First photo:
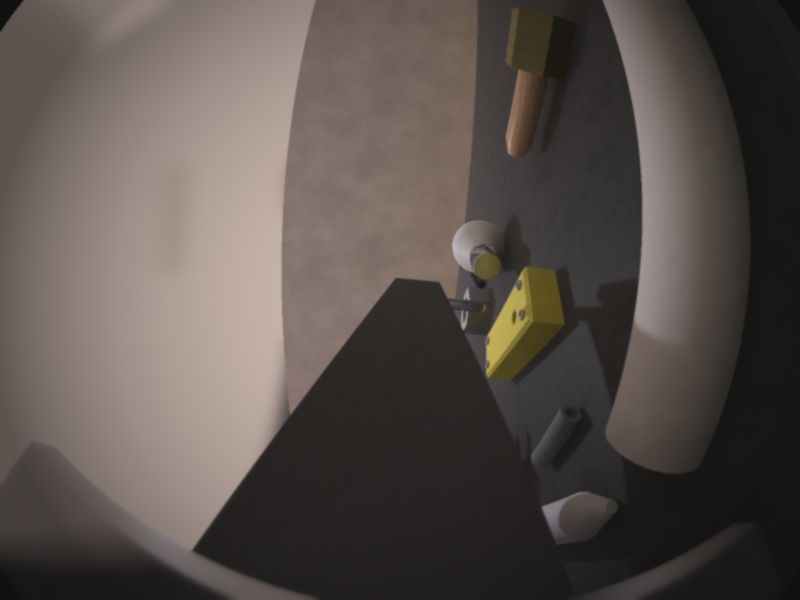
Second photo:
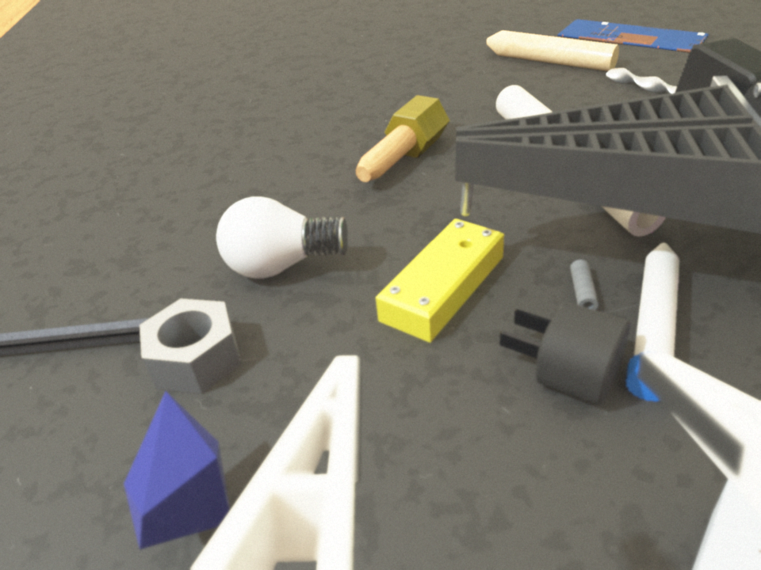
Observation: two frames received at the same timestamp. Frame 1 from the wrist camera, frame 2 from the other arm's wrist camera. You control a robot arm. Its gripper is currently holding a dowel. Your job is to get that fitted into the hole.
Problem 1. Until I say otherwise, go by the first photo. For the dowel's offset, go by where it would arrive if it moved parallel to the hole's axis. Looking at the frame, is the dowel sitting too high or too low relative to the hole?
Too high
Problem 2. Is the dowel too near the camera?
Yes
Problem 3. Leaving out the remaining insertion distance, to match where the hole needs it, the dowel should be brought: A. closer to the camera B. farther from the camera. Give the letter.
B
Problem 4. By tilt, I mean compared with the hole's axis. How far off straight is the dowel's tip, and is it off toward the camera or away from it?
5.1°, away from the camera
